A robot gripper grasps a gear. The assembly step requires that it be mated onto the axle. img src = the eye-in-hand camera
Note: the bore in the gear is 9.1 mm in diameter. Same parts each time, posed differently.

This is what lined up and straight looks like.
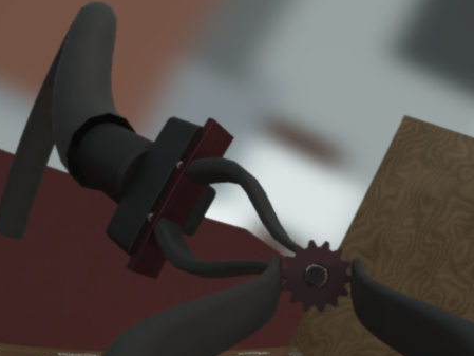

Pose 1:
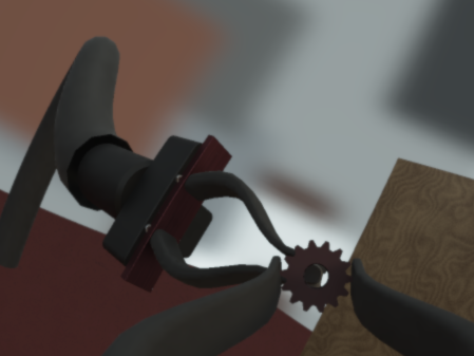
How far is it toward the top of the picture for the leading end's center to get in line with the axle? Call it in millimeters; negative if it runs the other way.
+1.3
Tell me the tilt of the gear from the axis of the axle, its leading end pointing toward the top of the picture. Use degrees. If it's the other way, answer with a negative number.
+8
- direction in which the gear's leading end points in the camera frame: [-0.04, 0.19, 0.98]
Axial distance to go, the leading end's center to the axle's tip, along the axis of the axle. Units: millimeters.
Hard to tell when looking along the axis: roughly 0 to 9 mm. A side view would settle it.

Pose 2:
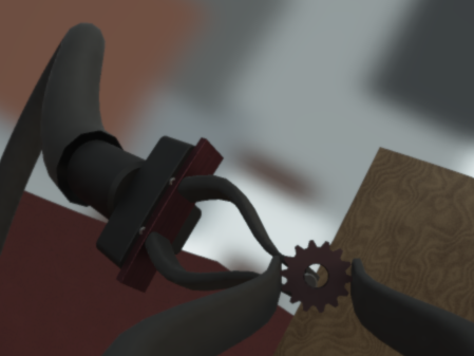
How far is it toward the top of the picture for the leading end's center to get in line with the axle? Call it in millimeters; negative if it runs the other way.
-2.2
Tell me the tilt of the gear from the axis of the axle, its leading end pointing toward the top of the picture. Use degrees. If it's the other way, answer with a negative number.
+5
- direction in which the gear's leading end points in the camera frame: [-0.04, 0.19, 0.98]
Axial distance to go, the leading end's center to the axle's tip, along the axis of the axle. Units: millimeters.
Hard to tell when looking along the axis: roughly 2 to 20 mm. A side view would settle it.

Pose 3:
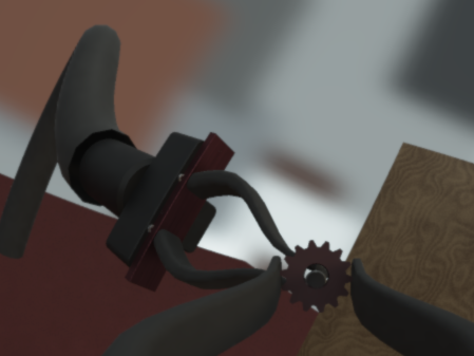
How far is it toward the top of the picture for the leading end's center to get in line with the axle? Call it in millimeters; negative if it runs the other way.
-1.8
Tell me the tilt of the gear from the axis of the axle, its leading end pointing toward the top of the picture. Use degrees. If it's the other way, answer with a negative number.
+5
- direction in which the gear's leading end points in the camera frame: [-0.04, 0.19, 0.98]
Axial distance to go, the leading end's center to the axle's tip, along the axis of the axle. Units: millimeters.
Hard to tell when looking along the axis: roughly 0 to 9 mm. A side view would settle it.

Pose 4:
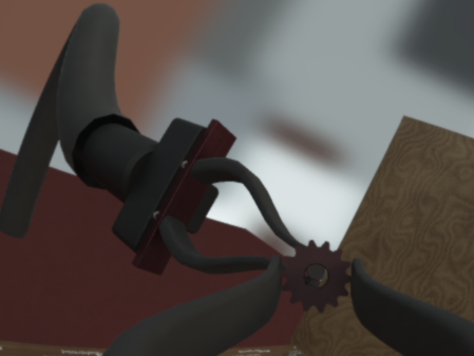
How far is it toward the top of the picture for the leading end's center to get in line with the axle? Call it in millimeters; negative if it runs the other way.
+2.2
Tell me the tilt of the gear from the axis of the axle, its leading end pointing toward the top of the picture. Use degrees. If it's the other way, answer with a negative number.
0
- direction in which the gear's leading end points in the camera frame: [-0.04, 0.19, 0.98]
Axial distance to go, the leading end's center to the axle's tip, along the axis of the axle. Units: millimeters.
Hard to tell when looking along the axis: roughly 0 to 17 mm. A side view would settle it.

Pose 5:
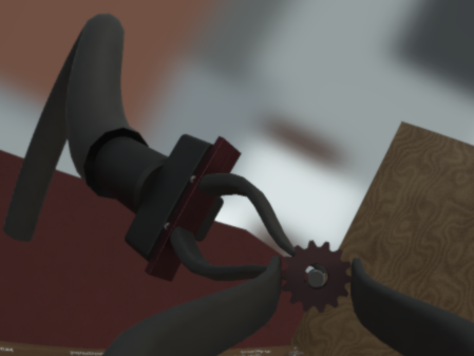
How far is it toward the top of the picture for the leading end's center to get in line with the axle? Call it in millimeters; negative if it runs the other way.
-1.9
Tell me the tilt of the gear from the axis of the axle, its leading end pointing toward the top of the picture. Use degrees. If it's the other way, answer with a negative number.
+1
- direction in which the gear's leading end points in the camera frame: [-0.04, 0.18, 0.98]
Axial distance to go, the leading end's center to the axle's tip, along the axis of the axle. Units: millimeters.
Hard to tell when looking along the axis: roughly 18 to 37 mm. A side view would settle it.

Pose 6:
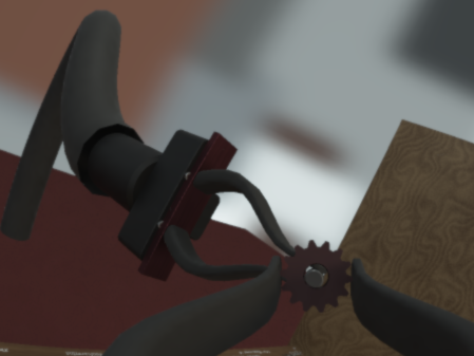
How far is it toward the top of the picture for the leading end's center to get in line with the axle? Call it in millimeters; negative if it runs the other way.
-1.8
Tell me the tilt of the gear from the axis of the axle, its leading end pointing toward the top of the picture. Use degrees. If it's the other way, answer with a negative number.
0
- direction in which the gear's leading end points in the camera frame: [-0.04, 0.19, 0.98]
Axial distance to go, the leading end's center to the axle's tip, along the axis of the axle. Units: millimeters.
Hard to tell when looking along the axis: roughly 10 to 28 mm. A side view would settle it.

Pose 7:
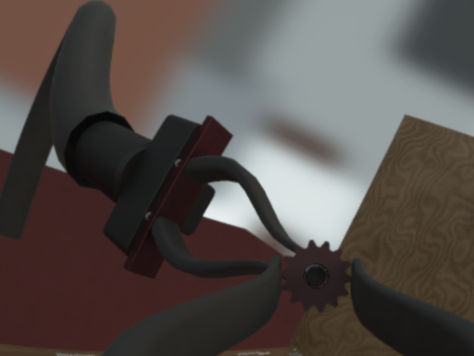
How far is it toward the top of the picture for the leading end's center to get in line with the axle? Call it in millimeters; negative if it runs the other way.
+0.1
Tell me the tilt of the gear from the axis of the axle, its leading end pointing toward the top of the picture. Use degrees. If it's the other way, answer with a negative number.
0
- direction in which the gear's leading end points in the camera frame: [-0.04, 0.19, 0.98]
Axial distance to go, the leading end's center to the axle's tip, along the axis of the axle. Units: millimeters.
Hard to tell when looking along the axis: roughly 0 to 6 mm. A side view would settle it.
